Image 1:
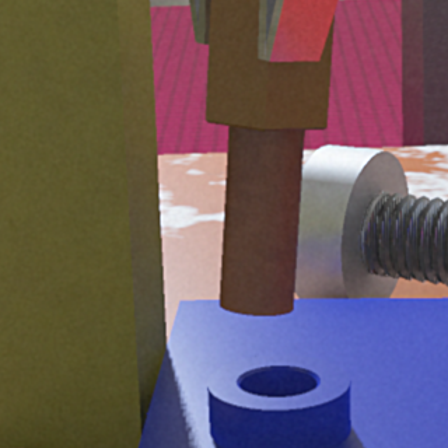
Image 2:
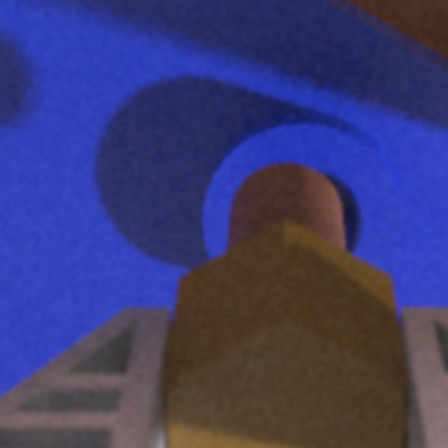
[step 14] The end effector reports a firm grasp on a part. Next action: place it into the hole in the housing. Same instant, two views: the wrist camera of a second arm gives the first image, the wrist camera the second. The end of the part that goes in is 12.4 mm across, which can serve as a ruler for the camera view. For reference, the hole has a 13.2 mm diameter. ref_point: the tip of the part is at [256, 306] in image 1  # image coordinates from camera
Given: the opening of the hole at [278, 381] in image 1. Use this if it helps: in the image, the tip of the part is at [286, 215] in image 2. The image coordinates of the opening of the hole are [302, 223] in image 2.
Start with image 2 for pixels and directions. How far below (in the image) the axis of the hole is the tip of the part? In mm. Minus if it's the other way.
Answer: -4

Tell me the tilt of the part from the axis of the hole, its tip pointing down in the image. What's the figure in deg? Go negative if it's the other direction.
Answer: -6.9

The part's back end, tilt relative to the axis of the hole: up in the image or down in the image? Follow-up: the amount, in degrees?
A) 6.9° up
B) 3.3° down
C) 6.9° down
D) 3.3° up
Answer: C

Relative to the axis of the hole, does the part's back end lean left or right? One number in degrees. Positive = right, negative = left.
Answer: +2.2

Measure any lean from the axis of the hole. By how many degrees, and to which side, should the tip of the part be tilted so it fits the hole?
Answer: 2.2° to the right

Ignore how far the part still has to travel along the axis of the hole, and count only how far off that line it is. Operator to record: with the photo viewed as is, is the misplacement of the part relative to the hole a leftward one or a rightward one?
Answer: Leftward

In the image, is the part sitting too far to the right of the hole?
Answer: No
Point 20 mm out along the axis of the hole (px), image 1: [274, 268]
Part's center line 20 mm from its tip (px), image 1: [263, 187]
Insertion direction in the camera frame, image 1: [0.05, 0.96, 0.27]
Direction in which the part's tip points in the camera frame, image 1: [-0.04, 0.98, 0.19]
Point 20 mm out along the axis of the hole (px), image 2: [297, 266]
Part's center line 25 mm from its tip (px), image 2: [286, 305]
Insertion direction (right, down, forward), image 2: [0.04, -0.28, 0.96]
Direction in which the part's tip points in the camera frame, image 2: [0.00, -0.39, 0.92]
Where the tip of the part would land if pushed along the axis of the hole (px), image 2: [290, 187]
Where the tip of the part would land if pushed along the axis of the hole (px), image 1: [259, 388]
